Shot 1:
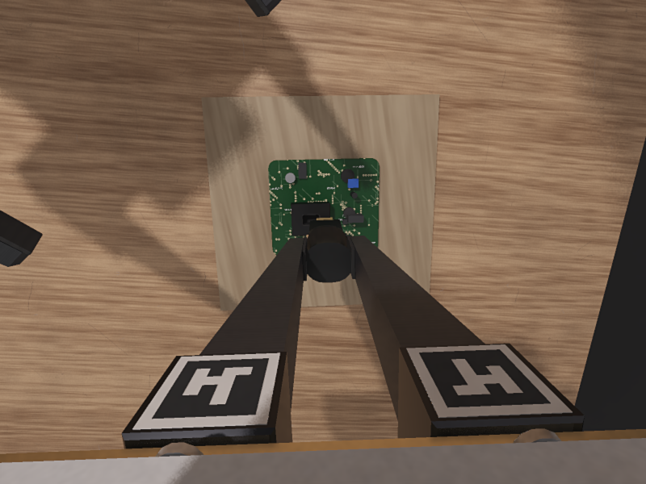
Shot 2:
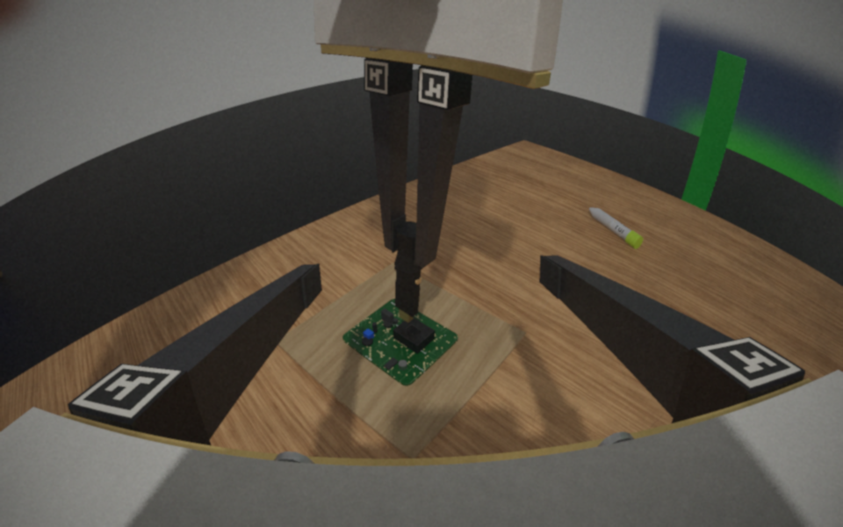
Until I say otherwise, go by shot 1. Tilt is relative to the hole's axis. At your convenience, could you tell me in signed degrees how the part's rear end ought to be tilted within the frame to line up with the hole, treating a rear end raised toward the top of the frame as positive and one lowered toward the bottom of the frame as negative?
+2°
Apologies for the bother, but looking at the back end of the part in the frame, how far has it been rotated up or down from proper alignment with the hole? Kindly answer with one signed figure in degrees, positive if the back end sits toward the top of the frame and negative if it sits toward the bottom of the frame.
-2°
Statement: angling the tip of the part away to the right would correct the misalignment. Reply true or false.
false
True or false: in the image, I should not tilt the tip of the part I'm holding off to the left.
False
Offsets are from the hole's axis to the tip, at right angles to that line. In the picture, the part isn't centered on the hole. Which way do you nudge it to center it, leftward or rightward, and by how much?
Leftward, 7 mm
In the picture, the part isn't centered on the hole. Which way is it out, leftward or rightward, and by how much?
Rightward, 7 mm
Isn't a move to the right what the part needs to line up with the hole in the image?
No
